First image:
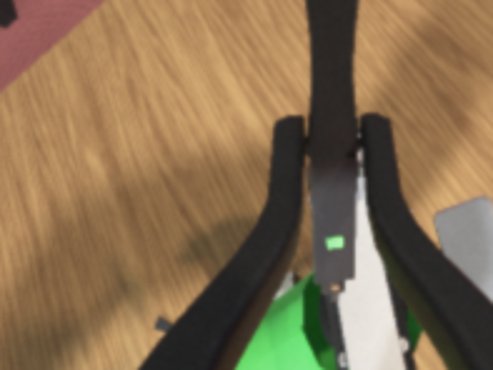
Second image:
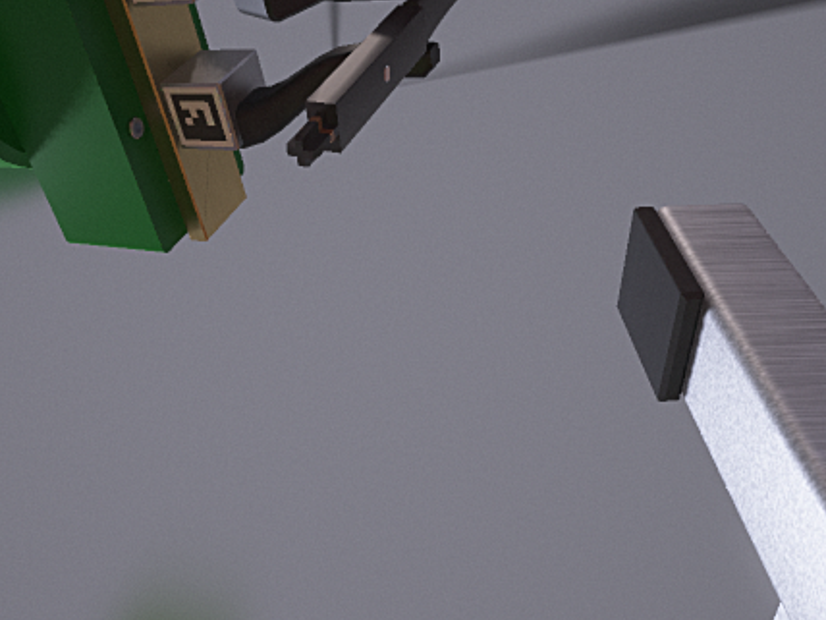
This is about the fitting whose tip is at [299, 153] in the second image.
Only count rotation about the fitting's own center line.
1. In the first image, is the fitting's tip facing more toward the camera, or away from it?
Away

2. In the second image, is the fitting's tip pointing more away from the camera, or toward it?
Toward

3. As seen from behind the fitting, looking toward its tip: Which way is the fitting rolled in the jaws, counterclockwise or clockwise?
Counterclockwise
